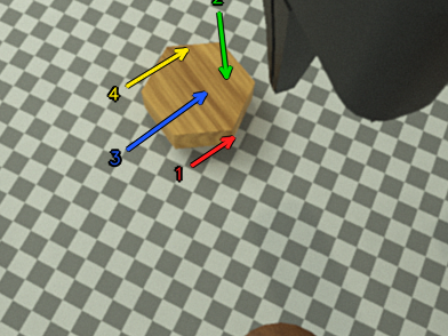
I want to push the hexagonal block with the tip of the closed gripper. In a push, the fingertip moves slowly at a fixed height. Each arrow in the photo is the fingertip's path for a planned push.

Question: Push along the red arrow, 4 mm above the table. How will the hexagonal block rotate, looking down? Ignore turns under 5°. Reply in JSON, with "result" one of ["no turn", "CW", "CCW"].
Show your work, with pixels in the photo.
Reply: The push goes from (192, 165) to (232, 138).
In the photo, it goes mostly right.
The center of mass is at (198, 95). Projected to the push's height, it's at (198, 100).
The push's line passes below the center of mass.
Pushing right, below the center of mass, turns it counterclockwise.
Answer: {"result": "CCW"}
